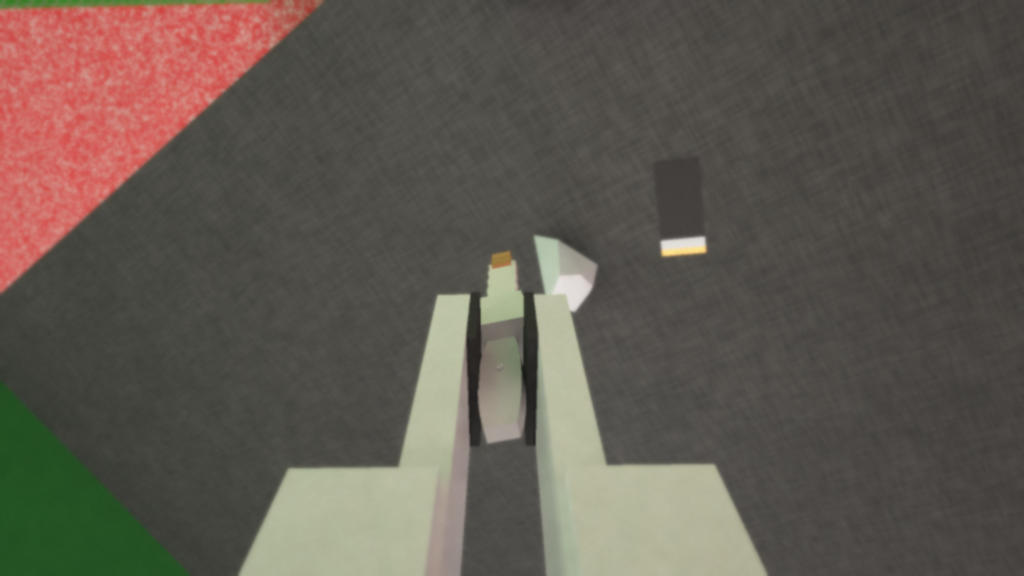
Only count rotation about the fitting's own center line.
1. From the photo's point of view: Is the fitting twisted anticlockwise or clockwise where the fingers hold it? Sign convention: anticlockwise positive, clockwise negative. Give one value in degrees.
12
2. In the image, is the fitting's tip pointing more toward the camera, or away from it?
Away
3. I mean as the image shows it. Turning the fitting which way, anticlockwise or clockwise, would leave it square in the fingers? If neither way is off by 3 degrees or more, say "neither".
Clockwise
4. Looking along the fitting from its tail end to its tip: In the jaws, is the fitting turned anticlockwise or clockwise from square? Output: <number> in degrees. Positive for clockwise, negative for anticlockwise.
-12
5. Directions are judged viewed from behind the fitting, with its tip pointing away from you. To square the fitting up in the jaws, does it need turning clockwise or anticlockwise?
Clockwise
